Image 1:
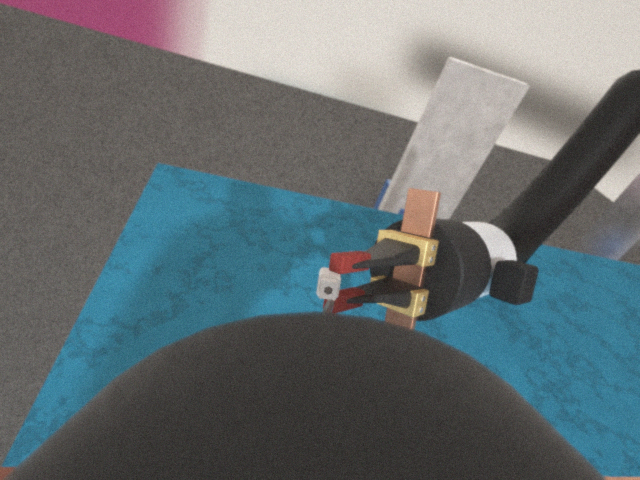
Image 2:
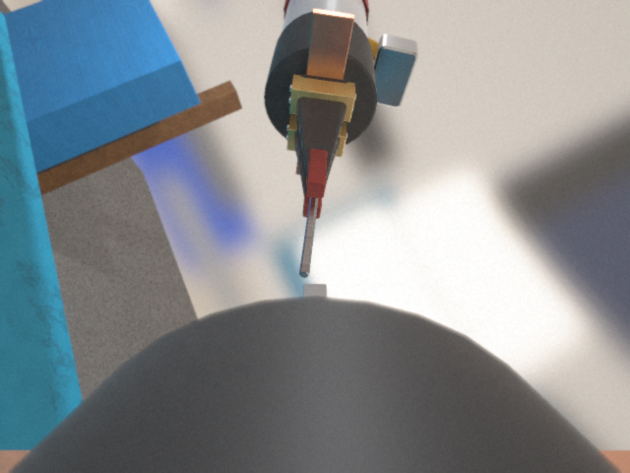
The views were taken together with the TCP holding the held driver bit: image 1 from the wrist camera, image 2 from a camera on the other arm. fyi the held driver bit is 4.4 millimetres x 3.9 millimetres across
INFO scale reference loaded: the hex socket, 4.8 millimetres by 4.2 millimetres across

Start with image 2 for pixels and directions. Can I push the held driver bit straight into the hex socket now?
No. Tilt the held driver bit's tail end 4.5° left and 5.1° to the near side, pivoting on its tip. Shift the held driver bit 4.6 mm right and 1.9 mm to the far side. Then push it straight in.
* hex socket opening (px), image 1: (328, 290)
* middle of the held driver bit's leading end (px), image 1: (330, 303)
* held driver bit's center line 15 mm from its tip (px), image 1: (327, 310)
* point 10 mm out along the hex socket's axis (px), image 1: (327, 296)
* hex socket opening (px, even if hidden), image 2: (315, 290)
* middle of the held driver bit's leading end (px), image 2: (304, 275)
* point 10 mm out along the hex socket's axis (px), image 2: (315, 270)
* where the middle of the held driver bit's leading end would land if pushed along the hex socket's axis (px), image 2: (303, 287)
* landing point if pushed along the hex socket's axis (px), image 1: (330, 299)
